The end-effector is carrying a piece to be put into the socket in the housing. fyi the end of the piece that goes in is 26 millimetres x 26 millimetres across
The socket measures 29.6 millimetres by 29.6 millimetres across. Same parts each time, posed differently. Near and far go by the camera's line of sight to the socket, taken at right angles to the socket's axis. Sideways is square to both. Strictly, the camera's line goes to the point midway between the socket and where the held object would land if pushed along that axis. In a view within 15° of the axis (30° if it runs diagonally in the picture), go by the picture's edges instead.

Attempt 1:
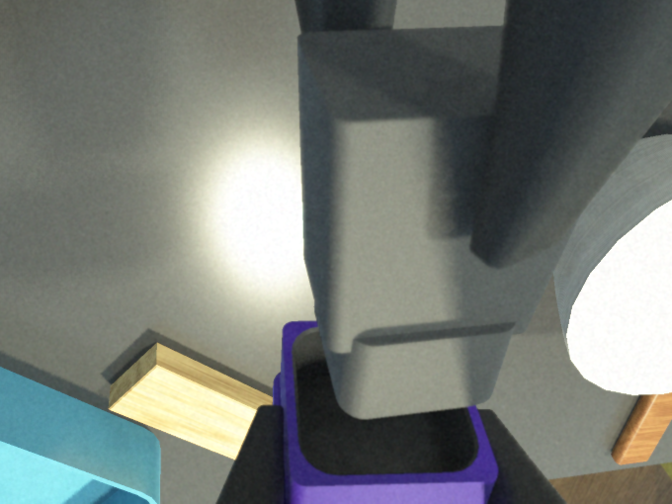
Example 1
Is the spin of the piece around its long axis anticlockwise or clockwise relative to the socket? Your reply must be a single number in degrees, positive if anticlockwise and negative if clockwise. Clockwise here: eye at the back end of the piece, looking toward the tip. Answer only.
6
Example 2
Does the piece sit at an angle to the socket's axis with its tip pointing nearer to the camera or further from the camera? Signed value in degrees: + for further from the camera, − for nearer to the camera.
1
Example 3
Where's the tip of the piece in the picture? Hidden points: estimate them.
(396, 349)
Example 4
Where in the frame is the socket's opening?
(378, 391)

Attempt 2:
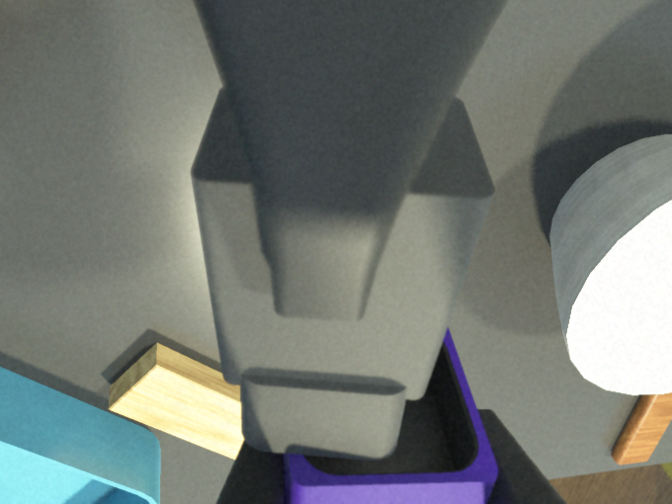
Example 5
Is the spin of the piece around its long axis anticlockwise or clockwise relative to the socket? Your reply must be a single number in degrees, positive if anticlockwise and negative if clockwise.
-7
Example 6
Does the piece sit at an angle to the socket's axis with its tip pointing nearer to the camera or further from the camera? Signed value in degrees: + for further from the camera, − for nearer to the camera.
1
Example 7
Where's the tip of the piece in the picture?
(319, 390)
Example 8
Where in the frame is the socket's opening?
(378, 391)

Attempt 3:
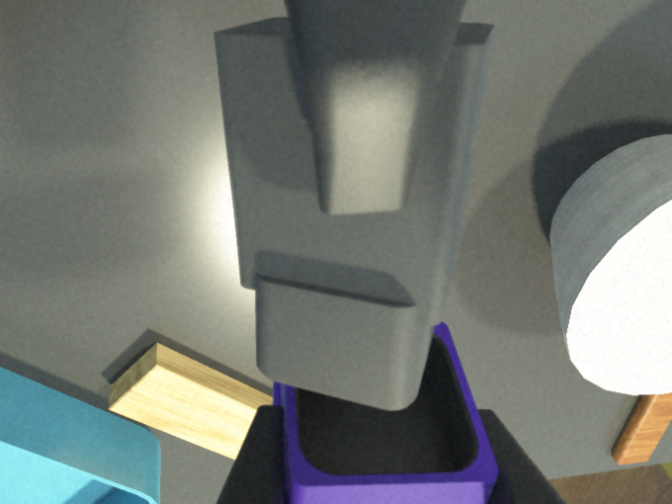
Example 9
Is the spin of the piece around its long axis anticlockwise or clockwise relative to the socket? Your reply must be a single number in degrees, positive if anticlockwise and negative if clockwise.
-24
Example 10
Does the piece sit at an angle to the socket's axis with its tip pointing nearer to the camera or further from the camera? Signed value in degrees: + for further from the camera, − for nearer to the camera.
-14
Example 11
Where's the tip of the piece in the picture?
(348, 348)
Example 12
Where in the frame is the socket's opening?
(378, 391)

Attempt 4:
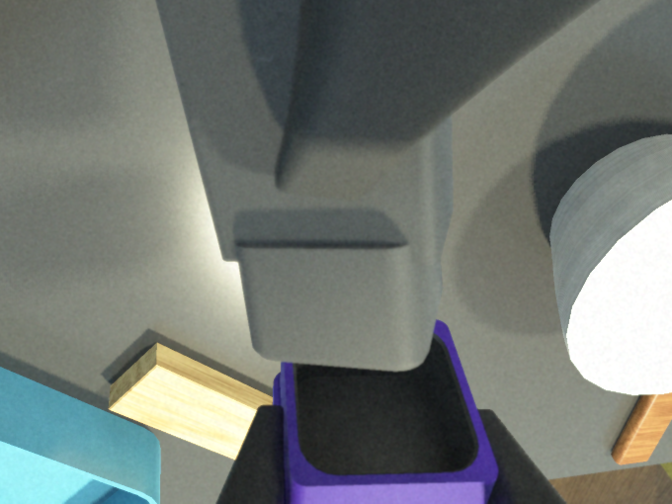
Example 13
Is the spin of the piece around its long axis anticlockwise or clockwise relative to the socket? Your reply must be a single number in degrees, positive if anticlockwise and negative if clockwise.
-22
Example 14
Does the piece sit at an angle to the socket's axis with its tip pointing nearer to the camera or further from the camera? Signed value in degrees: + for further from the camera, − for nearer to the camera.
-16
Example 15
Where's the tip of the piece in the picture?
(352, 319)
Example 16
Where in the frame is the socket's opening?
(378, 391)

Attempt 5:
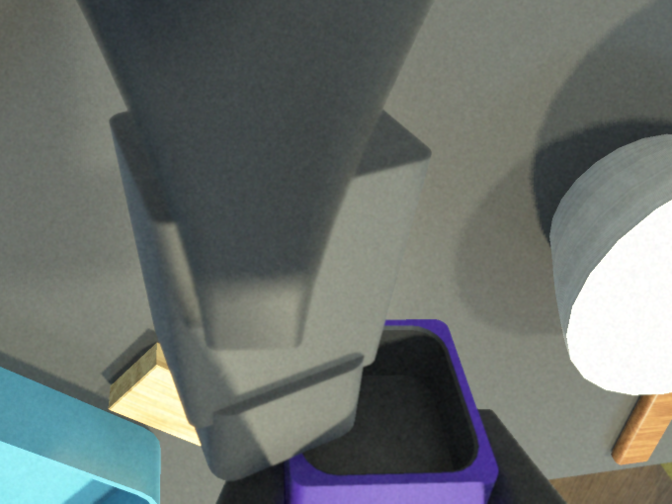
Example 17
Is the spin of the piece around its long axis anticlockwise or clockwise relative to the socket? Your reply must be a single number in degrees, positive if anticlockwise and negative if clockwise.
22
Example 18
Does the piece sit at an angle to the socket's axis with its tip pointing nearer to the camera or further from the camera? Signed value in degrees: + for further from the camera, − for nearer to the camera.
1
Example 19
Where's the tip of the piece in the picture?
(261, 395)
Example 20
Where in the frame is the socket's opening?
(378, 391)

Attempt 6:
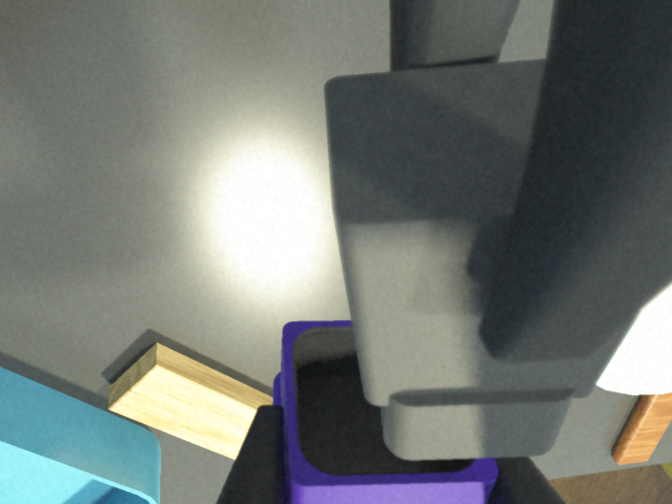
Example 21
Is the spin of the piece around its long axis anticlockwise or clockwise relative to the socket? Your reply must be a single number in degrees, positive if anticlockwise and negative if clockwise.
-4
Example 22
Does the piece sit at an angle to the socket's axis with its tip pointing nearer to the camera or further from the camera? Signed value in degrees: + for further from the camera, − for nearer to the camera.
11
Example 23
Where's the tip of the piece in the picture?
(455, 381)
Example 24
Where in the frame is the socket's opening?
(378, 391)

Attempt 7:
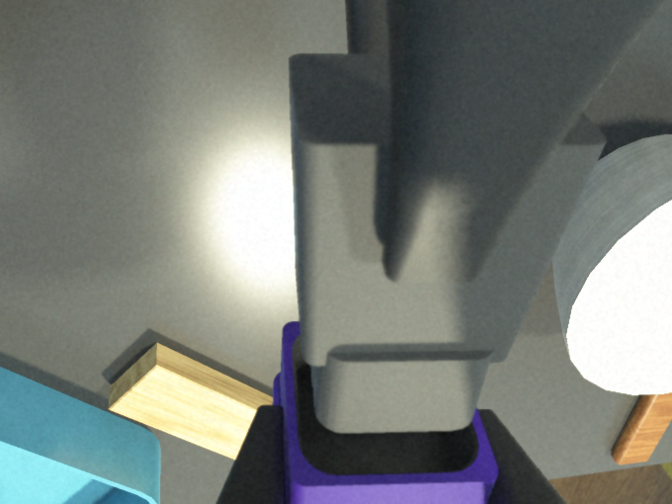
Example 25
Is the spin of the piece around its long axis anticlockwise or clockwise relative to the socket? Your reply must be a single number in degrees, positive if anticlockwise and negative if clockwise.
0
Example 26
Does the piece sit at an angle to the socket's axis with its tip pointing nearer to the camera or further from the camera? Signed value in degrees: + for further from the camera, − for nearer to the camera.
0
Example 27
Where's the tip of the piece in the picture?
(382, 367)
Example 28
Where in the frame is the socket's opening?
(378, 391)
